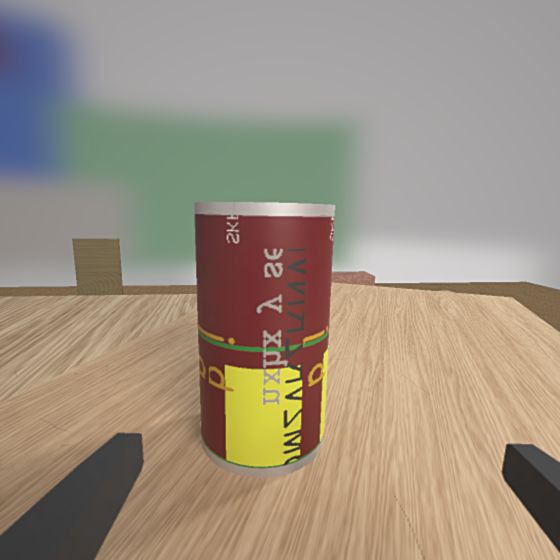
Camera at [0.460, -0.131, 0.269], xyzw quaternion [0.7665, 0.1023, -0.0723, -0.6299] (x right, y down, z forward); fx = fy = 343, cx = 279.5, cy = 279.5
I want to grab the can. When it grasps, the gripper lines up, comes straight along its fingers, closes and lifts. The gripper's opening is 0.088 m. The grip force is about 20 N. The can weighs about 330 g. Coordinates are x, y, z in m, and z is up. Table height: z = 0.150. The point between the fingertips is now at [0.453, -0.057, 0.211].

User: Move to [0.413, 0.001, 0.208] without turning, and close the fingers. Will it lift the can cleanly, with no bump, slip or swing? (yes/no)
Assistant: no
